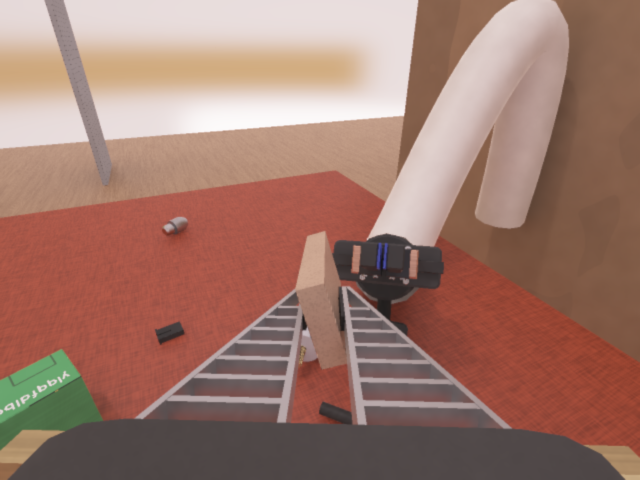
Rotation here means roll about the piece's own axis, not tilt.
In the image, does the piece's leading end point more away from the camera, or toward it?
Away

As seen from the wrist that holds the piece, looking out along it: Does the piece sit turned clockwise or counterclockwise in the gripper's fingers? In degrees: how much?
17° counterclockwise
